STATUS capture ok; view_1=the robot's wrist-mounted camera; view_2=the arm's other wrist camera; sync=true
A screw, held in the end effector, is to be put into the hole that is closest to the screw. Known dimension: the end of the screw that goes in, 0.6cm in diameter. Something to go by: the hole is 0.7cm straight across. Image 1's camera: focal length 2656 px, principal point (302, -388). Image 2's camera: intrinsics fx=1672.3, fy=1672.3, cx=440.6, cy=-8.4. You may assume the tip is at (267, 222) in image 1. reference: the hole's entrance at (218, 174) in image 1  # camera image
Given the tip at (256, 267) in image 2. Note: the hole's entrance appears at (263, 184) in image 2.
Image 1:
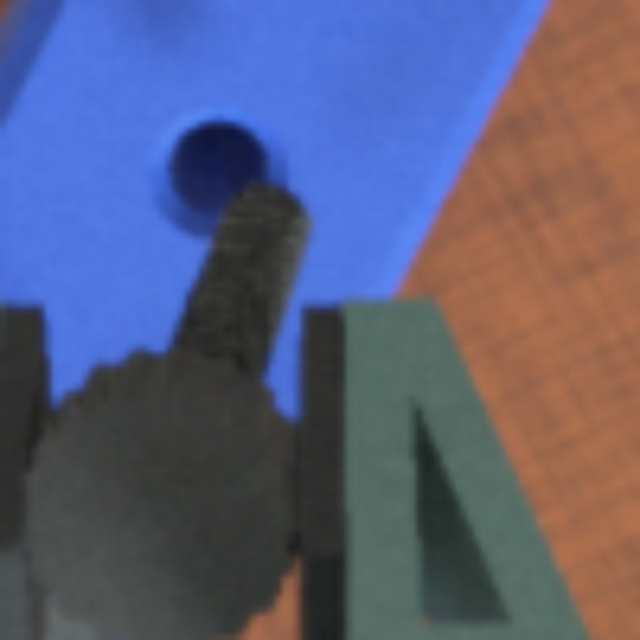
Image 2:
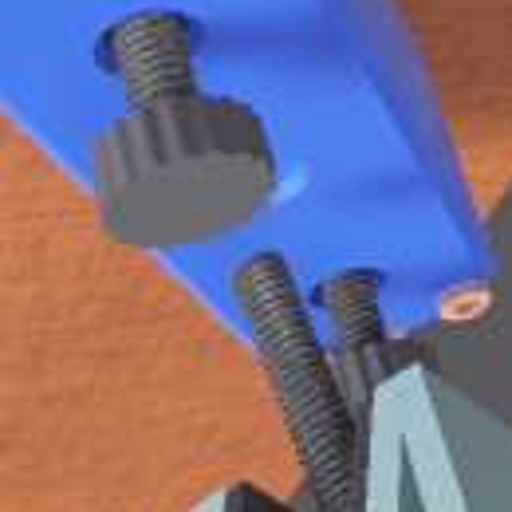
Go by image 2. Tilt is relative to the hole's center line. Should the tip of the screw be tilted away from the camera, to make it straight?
No

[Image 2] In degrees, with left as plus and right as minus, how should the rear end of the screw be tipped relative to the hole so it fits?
+6°

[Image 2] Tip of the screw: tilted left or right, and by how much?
Left by 6°

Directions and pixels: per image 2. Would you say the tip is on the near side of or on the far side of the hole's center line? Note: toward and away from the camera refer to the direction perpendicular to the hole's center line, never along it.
Far side

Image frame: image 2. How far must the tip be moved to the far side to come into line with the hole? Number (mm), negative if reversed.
-2
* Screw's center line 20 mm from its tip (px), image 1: (217, 358)
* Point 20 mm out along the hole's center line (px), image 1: (207, 299)
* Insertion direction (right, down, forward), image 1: [0.00, -0.16, 0.99]
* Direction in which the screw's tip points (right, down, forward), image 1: [0.13, -0.16, 0.98]
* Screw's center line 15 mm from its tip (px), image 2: (309, 398)
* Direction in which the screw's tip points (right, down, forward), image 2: [-0.39, -0.70, 0.59]
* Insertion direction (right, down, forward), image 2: [-0.30, -0.78, 0.54]
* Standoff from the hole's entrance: 8 mm
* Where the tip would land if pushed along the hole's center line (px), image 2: (237, 201)
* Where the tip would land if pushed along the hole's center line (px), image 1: (268, 179)

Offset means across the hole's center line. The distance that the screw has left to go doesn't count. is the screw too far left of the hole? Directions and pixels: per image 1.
no

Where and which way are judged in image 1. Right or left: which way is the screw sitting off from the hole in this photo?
right
